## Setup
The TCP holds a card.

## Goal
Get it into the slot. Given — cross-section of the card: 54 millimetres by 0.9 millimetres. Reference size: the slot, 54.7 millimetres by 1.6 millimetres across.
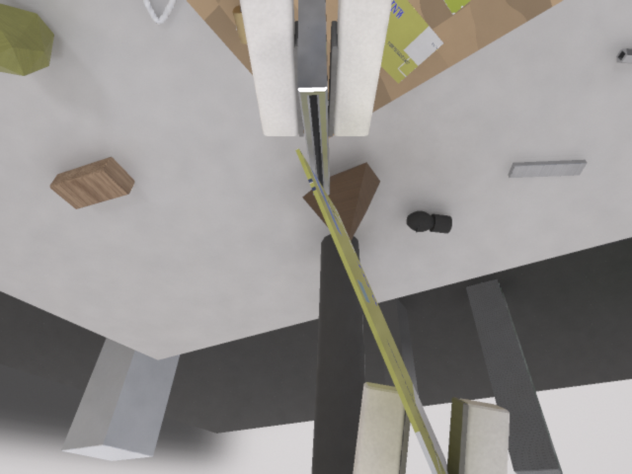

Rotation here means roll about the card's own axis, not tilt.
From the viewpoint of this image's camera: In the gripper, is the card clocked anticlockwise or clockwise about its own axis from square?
anticlockwise

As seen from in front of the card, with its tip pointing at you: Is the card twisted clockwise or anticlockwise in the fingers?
clockwise

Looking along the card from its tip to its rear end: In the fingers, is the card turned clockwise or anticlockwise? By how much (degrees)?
11° clockwise

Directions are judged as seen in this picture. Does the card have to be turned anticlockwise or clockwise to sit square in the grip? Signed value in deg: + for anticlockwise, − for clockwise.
-11

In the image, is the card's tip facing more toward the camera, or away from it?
away
